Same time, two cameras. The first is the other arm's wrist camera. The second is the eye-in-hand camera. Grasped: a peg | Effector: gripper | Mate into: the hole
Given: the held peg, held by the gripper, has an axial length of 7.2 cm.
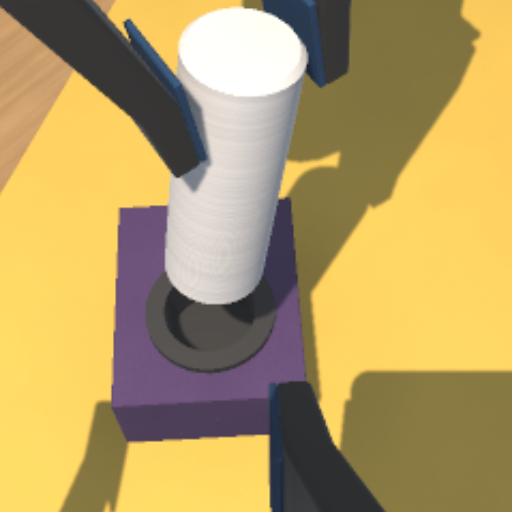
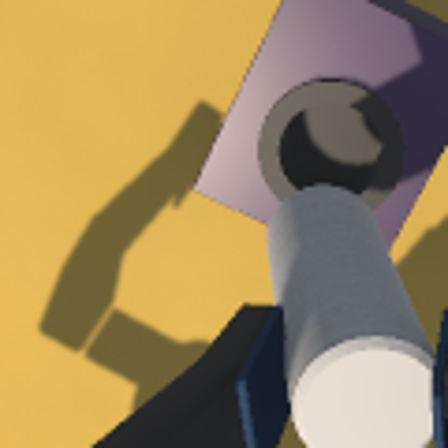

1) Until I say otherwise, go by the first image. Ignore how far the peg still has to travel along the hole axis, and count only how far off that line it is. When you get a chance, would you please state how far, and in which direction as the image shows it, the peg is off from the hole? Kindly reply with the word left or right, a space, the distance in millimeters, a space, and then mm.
right 2.8 mm
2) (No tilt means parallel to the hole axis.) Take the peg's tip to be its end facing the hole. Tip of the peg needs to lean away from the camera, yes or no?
Yes
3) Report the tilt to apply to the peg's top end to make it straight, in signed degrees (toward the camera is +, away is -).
+3.8°
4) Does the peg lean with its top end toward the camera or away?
away
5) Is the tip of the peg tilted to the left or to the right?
The tip is tilted to the left.
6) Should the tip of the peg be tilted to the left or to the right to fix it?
The tip should be tilted to the right.
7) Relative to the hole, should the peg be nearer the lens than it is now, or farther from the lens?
Farther
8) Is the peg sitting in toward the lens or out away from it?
in
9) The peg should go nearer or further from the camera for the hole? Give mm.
Further, 7.1 mm.
